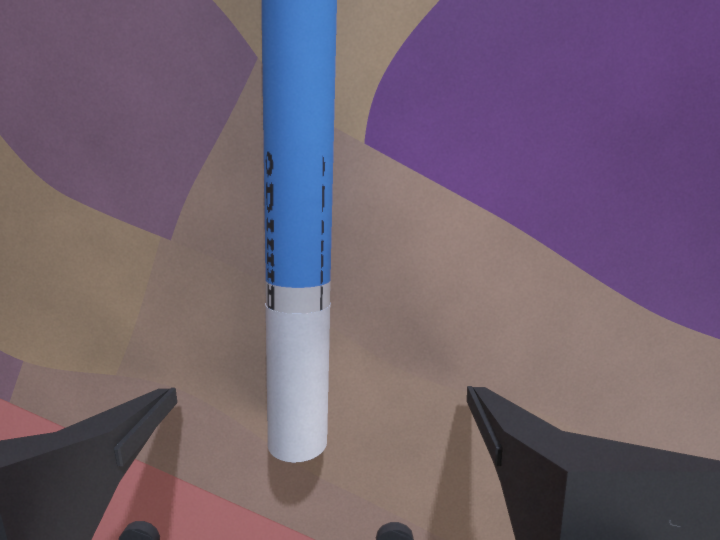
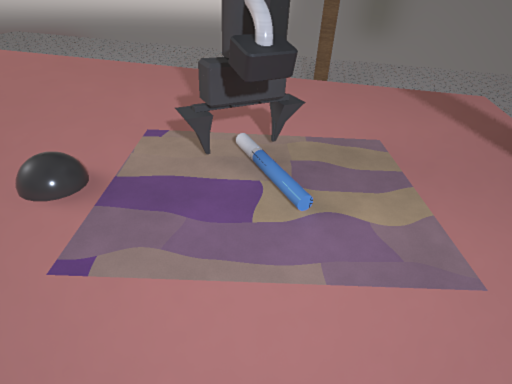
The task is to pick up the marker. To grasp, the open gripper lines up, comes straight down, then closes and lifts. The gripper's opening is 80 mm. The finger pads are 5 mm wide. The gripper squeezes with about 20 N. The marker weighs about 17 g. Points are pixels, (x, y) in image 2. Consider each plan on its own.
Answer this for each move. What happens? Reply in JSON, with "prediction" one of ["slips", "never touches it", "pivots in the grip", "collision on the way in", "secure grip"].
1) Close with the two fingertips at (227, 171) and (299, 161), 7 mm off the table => {"prediction": "secure grip"}
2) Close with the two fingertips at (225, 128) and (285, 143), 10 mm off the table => {"prediction": "never touches it"}
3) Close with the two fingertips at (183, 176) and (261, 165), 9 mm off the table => {"prediction": "collision on the way in"}
